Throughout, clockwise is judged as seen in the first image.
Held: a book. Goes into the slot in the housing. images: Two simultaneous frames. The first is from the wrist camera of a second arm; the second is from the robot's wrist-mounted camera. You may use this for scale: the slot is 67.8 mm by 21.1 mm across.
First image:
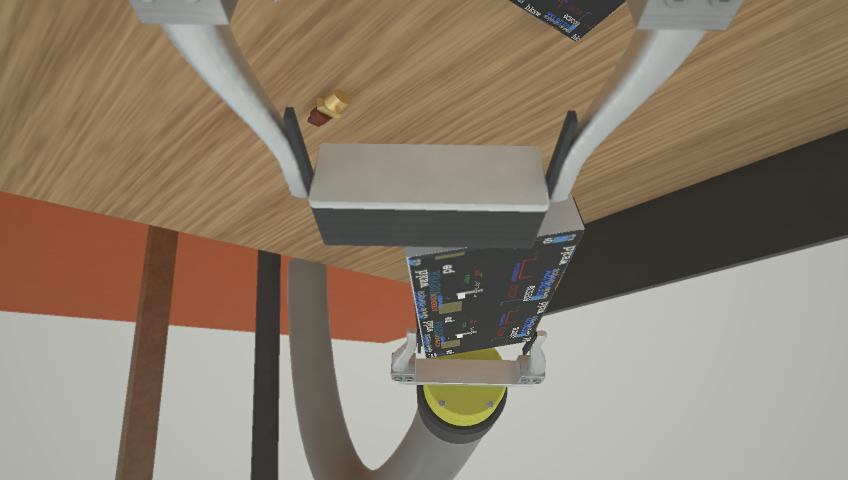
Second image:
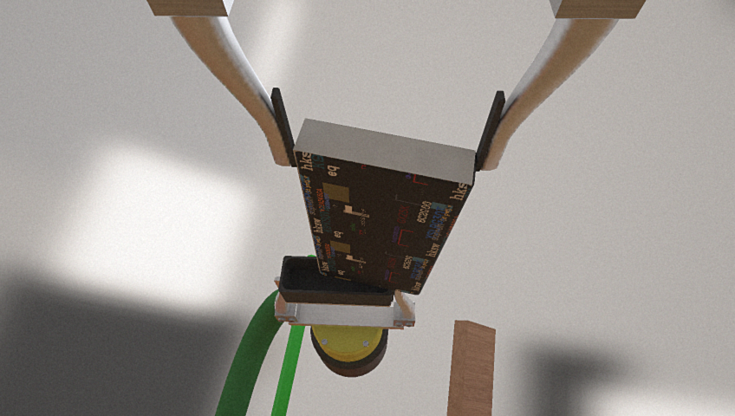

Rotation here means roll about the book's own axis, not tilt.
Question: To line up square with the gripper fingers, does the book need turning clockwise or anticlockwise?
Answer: Clockwise
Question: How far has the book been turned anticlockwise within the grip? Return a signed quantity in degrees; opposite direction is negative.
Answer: +9.8
